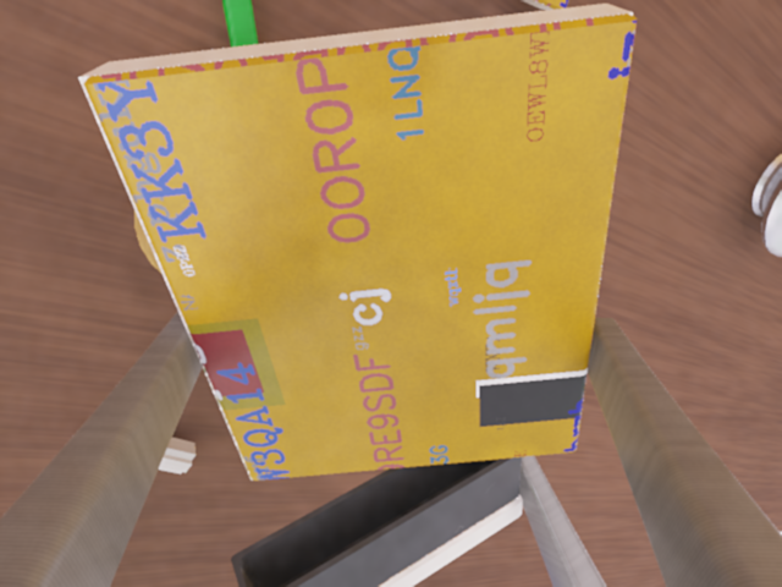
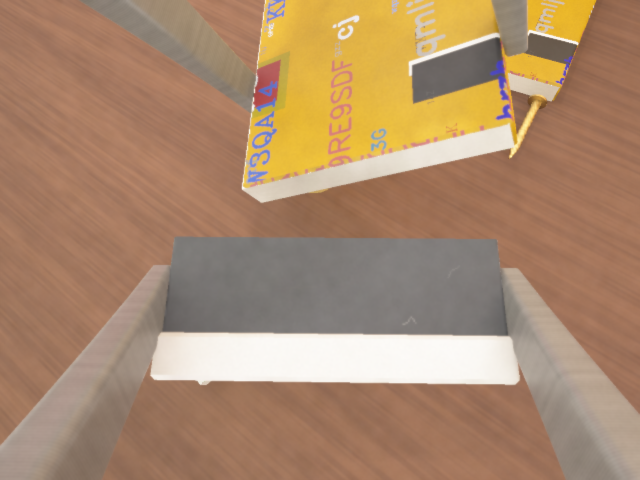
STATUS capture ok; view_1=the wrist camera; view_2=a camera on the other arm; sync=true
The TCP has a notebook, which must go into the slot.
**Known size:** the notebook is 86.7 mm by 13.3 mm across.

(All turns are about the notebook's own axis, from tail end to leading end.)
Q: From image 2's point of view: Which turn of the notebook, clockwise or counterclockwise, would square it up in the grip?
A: Counterclockwise

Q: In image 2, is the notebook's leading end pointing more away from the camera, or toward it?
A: Toward

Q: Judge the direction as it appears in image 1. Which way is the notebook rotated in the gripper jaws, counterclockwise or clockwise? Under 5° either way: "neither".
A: neither
